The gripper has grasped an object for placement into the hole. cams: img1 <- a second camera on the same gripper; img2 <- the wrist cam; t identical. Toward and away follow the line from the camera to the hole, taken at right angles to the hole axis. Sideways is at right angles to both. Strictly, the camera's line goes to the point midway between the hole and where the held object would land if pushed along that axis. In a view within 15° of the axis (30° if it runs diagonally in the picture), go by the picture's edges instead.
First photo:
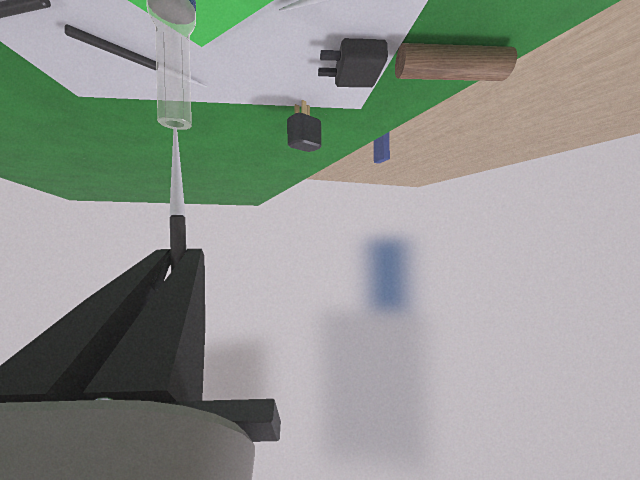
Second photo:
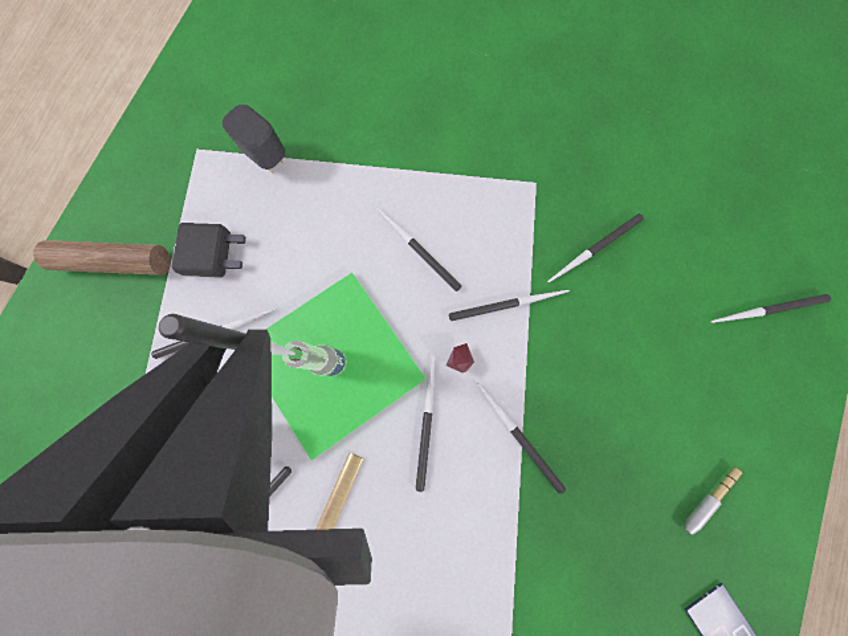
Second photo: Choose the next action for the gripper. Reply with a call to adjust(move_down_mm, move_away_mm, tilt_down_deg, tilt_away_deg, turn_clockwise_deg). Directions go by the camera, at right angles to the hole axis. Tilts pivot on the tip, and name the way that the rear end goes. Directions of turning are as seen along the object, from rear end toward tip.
adjust(0.1, 0.0, 0, 0, 0)
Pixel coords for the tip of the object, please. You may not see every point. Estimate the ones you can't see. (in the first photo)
[175, 127]
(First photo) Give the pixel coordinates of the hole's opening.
[175, 124]
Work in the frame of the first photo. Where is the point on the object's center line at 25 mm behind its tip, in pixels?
[176, 178]
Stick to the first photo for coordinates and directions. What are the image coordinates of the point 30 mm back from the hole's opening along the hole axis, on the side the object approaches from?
[176, 185]
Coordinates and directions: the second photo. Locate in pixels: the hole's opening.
[295, 354]
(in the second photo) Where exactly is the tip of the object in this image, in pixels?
[294, 353]
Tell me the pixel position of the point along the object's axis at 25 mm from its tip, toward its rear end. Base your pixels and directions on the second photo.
[276, 349]
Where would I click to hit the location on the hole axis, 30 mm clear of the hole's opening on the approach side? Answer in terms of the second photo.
[273, 349]
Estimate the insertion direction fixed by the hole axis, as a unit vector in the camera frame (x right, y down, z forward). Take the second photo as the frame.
[-0.01, 0.17, 0.99]
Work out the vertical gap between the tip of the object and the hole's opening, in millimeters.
1.6
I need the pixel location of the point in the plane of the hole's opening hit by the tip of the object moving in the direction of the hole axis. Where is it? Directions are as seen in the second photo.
[295, 353]
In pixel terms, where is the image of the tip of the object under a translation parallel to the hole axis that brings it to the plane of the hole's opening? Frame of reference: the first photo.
[175, 124]
